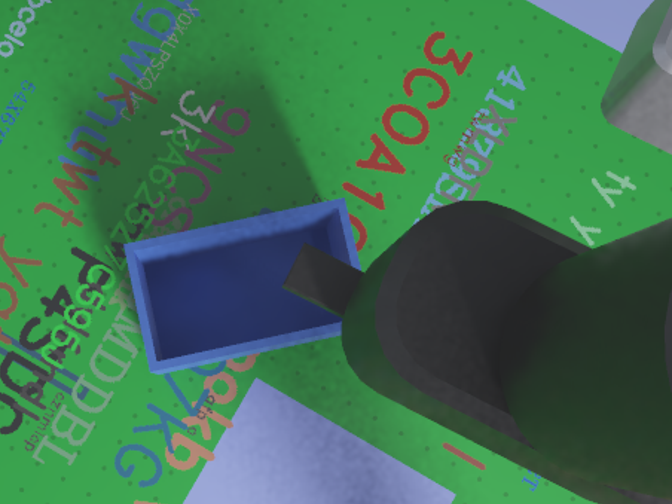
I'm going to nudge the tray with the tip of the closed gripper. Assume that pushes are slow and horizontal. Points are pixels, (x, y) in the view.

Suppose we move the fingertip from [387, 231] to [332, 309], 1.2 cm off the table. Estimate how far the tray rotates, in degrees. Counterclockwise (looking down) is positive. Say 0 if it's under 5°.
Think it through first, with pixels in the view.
In the view, it goes mostly down.
The center of mass is at [246, 291].
The push's line passes right of the center of mass.
Pushing down, right of the center of mass, turns it clockwise.
Answer: -18
